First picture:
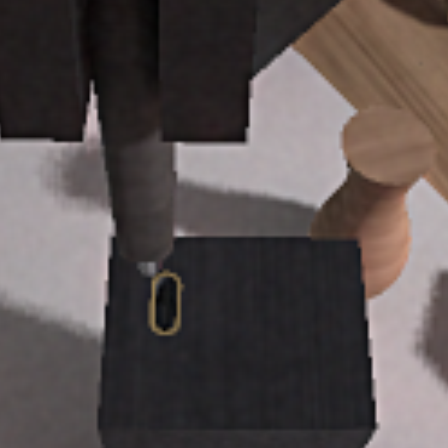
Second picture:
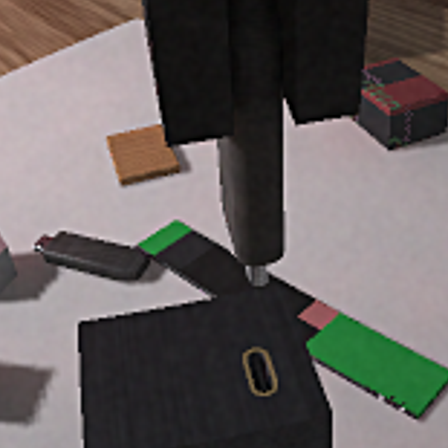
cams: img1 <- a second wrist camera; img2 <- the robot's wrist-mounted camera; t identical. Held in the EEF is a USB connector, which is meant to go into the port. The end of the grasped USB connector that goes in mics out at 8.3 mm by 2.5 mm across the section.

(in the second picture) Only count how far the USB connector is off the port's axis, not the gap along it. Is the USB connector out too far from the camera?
Yes

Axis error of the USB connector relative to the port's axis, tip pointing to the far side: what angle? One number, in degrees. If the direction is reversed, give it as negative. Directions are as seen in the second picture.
+4
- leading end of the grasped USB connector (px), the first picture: (151, 248)
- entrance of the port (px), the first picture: (165, 303)
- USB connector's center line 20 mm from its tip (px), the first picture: (140, 135)
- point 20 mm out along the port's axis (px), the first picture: (162, 228)
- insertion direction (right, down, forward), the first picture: [0.00, 0.62, 0.79]
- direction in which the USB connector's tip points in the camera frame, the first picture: [0.03, 0.68, 0.74]
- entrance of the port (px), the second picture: (259, 371)
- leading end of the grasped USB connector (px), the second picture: (254, 266)
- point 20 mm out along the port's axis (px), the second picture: (249, 280)
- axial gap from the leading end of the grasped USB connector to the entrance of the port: 19.9 mm
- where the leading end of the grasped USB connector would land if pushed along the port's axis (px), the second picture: (263, 357)
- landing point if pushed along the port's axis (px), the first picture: (156, 320)
